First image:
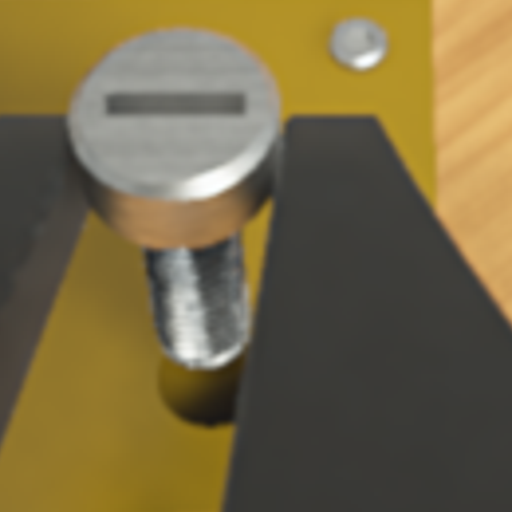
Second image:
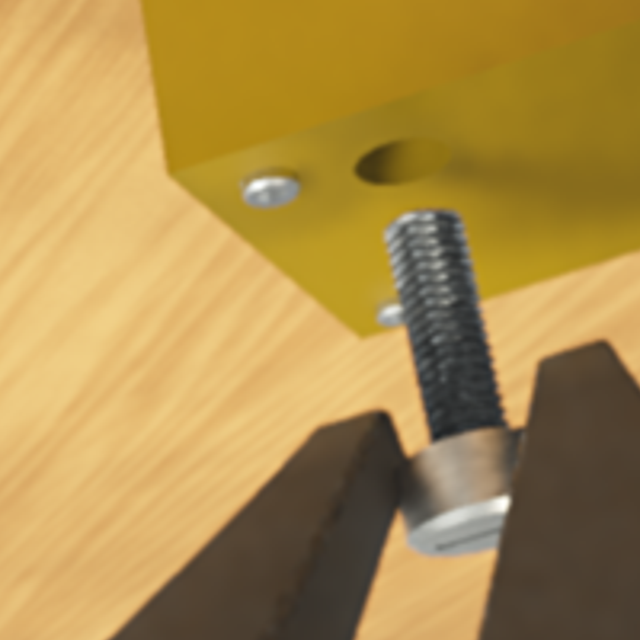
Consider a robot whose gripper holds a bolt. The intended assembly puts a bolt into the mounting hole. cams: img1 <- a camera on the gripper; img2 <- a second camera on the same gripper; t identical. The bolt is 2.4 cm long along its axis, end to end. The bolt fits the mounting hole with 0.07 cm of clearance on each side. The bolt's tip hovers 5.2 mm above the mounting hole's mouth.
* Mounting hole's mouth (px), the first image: (214, 375)
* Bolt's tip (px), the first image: (203, 326)
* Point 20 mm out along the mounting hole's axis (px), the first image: (190, 202)
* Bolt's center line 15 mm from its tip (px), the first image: (185, 192)
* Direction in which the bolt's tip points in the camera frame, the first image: [0.00, 0.68, 0.73]
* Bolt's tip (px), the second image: (423, 224)
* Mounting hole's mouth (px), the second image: (402, 162)
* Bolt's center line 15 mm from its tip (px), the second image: (465, 415)
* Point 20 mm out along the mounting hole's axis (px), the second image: (458, 412)
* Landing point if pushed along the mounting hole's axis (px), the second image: (409, 163)
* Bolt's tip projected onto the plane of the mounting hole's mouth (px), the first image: (209, 367)
